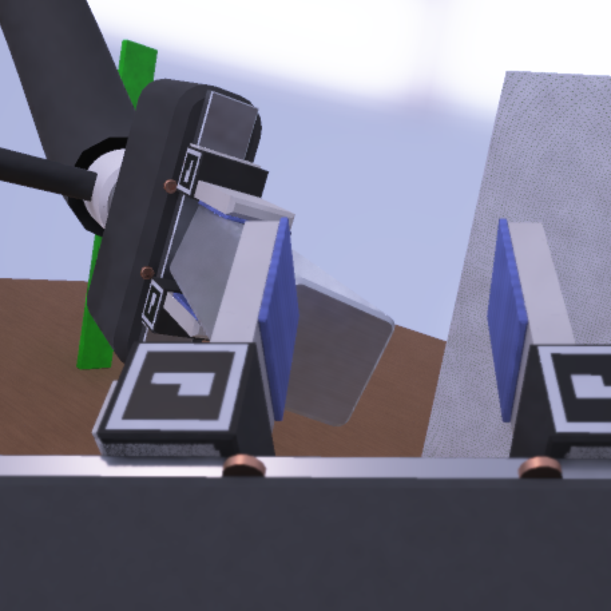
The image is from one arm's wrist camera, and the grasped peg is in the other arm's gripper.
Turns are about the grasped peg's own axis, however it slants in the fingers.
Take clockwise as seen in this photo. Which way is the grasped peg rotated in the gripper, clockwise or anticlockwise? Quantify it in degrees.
10° clockwise
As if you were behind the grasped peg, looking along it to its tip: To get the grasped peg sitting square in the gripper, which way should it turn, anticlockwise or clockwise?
clockwise
